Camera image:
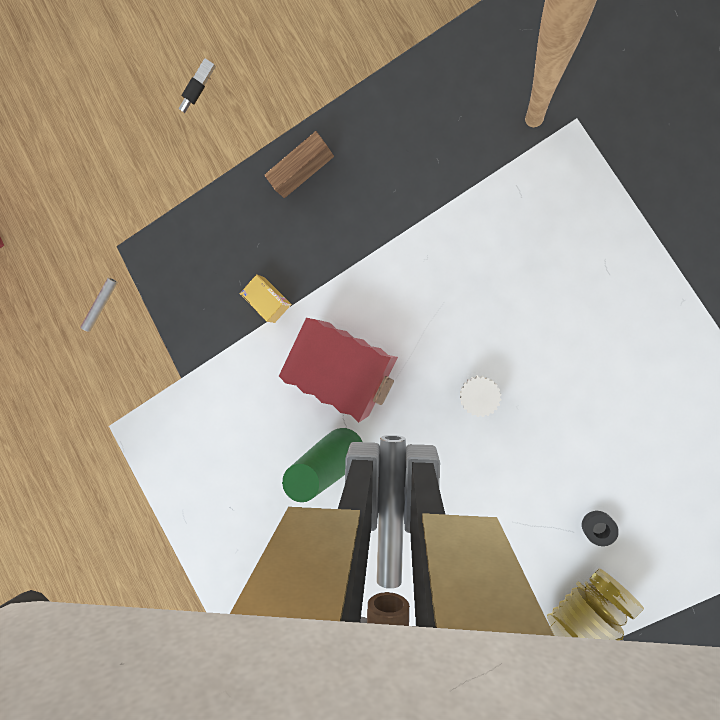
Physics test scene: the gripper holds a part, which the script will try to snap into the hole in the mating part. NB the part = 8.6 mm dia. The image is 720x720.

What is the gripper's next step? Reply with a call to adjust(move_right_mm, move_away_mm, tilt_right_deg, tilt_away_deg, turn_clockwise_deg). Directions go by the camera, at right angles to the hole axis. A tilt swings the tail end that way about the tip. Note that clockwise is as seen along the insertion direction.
adjust(0.0, 0.0, 0, 0, 0)
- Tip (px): (389, 581)
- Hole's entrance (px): (388, 603)
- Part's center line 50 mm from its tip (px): (393, 438)
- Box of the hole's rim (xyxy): [373, 595, 403, 612]
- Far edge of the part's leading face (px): (389, 574)
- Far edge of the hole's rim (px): (388, 595)
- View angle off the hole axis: 57.9°
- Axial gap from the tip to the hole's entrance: 7.9 mm
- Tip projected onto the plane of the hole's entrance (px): (388, 603)
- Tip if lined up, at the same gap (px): (389, 581)
